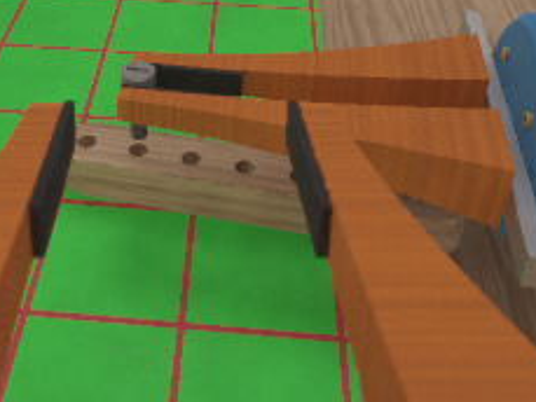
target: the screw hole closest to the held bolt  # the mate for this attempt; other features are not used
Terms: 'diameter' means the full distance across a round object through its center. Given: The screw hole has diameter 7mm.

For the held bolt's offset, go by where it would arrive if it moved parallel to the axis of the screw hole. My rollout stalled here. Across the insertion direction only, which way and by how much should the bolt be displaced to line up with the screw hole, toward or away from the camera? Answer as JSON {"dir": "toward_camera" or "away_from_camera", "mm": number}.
{"dir": "away_from_camera", "mm": 4}

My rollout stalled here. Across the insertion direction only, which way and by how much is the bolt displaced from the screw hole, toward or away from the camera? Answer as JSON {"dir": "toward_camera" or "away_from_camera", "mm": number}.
{"dir": "toward_camera", "mm": 4}
